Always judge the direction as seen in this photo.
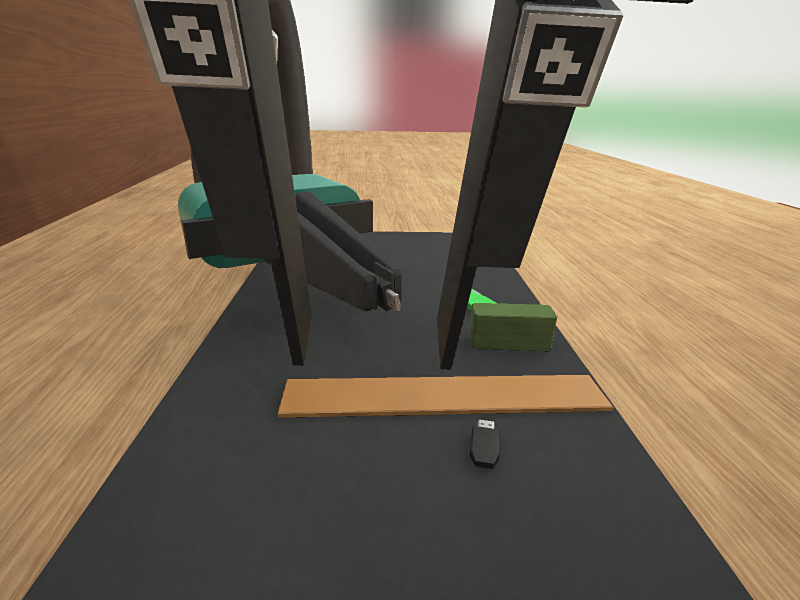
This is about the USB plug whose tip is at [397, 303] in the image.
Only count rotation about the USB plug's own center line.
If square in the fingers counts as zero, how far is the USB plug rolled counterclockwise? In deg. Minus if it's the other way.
11.8

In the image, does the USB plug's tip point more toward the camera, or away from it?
Toward
